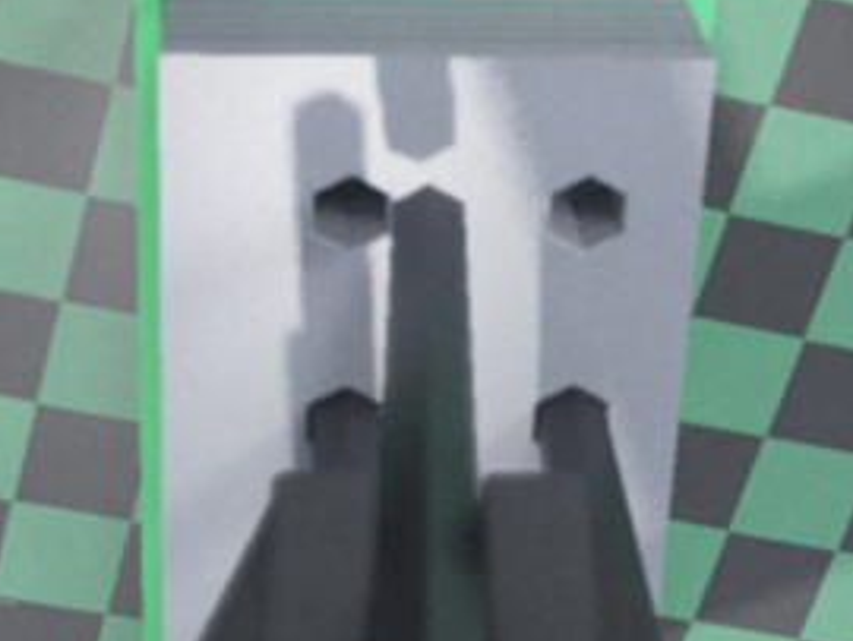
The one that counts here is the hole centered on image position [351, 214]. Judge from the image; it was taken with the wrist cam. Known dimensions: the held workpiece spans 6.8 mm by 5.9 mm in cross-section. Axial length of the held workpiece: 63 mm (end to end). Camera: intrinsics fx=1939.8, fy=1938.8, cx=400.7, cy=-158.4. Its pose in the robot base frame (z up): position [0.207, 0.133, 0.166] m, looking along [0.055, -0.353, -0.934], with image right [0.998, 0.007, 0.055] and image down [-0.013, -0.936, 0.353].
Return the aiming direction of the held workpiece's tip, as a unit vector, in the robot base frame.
[0.07, -0.14, -0.99]

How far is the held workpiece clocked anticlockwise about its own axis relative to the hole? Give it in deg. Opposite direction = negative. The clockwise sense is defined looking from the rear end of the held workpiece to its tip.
2

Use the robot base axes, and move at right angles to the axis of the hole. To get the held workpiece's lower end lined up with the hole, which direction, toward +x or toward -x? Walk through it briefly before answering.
Move to the right ≈ -6.3 mm, along [1.00, 0.09, 0.00]
Move further from the camera ≈ 3.2 mm, along [0.09, -1.00, 0.00]
x: -6.3 × 1.0 + 3.2 × 0.09 = -6.0 mm
Final answer: -x

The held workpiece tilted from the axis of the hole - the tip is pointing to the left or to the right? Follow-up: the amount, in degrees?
Right, 3°

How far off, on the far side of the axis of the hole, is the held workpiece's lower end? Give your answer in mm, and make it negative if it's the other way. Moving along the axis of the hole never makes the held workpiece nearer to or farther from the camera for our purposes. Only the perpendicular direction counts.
-3.2

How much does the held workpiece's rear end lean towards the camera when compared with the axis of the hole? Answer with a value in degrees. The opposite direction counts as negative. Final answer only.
8

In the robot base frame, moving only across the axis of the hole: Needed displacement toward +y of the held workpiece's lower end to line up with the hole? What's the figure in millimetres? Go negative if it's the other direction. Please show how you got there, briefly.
Move to the right ≈ -6.3 mm, along [1.00, 0.09, 0.00]
Move further from the camera ≈ 3.2 mm, along [0.09, -1.00, 0.00]
y: -6.3 × 0.09 + 3.2 × -1.0 = -3.8 mm
Final answer: -3.8

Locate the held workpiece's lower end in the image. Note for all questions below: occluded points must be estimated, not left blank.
[428, 219]

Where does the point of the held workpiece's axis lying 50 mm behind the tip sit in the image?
[428, 595]

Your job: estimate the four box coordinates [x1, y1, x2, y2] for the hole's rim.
[312, 178, 390, 250]

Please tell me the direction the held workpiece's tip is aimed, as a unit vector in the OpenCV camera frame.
[0.01, -0.22, 0.98]

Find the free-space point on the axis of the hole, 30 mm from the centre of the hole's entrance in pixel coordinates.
[364, 445]

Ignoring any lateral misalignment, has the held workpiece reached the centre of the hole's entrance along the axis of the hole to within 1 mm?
No

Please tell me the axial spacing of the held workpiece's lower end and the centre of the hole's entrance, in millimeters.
7.1 mm

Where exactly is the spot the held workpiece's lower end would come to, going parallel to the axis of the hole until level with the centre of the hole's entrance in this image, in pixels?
[422, 174]
